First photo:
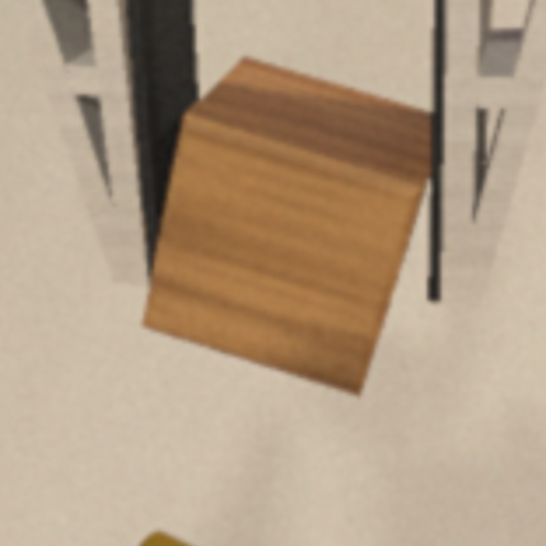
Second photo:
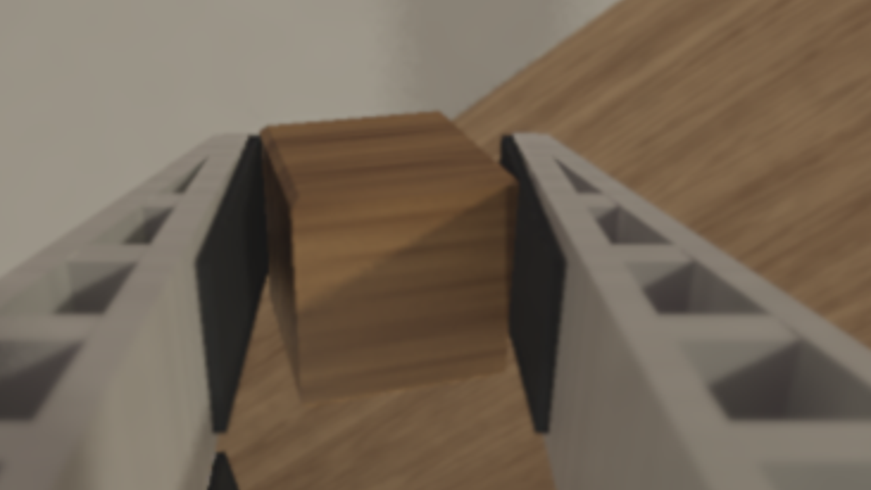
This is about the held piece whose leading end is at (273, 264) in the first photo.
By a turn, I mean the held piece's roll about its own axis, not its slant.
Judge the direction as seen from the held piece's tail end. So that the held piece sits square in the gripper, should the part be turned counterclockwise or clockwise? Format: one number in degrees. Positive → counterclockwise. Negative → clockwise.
-15.3
